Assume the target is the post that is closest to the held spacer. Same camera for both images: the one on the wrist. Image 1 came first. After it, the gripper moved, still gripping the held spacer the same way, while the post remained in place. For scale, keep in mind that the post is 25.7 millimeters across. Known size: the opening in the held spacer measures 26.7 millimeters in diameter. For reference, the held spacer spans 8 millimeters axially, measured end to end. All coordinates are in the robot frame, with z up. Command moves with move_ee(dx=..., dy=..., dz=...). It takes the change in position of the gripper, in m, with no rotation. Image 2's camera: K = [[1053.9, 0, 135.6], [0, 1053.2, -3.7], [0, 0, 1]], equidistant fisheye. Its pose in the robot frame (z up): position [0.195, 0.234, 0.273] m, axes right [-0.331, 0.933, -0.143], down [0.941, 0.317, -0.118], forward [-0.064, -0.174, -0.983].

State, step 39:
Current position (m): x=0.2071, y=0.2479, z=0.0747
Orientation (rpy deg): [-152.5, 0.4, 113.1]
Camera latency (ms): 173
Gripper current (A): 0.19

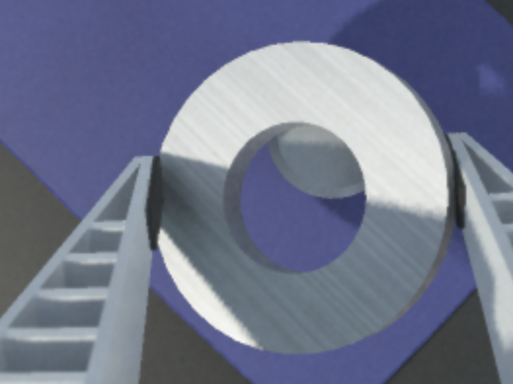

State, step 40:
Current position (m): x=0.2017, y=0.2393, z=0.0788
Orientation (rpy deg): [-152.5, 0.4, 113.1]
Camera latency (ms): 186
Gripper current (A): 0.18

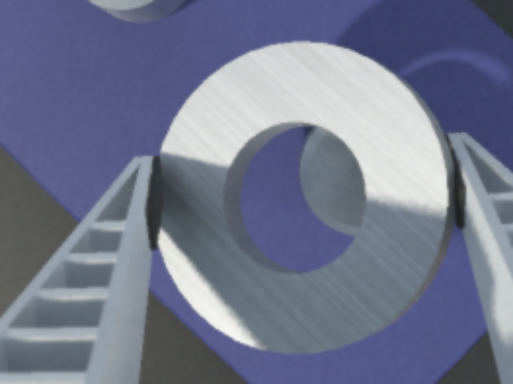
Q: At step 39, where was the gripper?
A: x=0.2071, y=0.2479, z=0.0747
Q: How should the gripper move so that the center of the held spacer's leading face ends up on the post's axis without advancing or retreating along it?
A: move_ee(dx=-0.0076, dy=0.0094, dz=0.0000)
